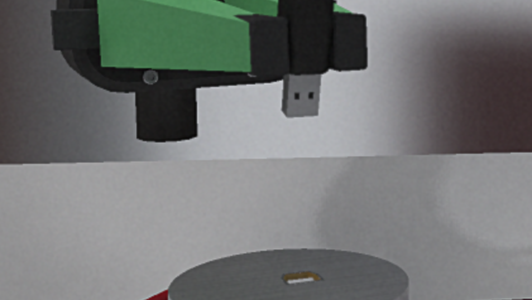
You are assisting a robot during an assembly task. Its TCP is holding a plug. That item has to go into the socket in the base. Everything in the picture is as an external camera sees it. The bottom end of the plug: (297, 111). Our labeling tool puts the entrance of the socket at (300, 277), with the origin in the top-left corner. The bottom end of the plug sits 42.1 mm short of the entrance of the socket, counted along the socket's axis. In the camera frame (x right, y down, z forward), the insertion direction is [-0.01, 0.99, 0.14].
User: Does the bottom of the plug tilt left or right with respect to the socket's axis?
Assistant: left
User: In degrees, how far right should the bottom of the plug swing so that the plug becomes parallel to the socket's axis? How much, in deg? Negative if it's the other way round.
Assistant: 5
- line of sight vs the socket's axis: 72°
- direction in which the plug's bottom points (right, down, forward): [-0.12, 0.93, 0.34]
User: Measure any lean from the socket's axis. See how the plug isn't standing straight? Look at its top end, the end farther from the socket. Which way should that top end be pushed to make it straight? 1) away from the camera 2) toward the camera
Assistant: 1
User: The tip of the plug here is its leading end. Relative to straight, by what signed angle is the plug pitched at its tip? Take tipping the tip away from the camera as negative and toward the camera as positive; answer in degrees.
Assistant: -13°
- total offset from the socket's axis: 0.7 mm
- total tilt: 14°
